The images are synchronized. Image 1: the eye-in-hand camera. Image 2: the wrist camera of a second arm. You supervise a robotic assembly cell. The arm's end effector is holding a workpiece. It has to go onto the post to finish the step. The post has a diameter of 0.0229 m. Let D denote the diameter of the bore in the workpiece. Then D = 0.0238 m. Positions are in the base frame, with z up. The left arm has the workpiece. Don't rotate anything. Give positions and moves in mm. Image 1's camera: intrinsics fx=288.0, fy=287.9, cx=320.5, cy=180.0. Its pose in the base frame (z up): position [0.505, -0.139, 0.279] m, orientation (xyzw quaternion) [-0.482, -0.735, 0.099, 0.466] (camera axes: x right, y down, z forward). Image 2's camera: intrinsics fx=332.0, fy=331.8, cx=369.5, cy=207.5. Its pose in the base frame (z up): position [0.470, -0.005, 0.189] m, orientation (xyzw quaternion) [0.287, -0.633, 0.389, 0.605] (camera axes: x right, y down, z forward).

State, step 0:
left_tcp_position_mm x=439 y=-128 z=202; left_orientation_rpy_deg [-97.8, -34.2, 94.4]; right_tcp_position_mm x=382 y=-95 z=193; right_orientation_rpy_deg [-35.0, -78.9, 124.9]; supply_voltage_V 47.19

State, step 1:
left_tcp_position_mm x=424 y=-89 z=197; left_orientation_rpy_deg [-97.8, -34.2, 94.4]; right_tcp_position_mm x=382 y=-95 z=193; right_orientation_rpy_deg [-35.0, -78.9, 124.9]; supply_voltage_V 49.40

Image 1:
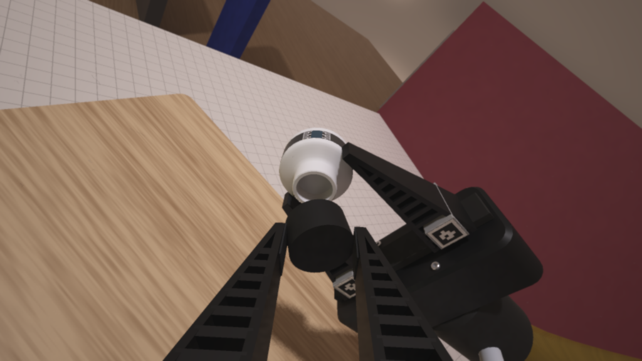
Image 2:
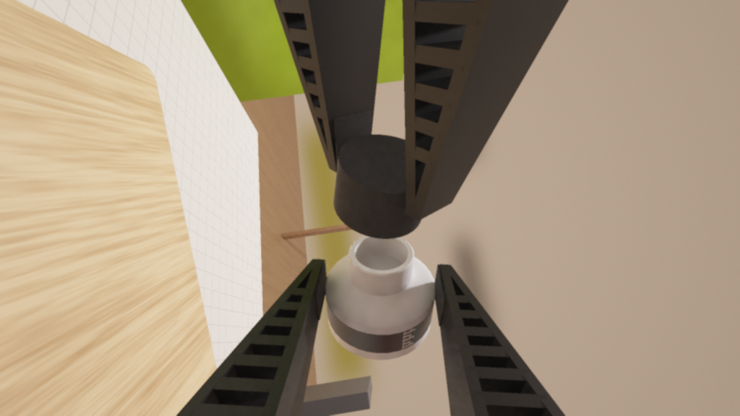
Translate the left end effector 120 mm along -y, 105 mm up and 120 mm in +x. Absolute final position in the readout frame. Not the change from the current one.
x=544 y=-209 z=302
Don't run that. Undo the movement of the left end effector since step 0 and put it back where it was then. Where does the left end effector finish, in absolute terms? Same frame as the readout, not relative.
x=439 y=-128 z=202
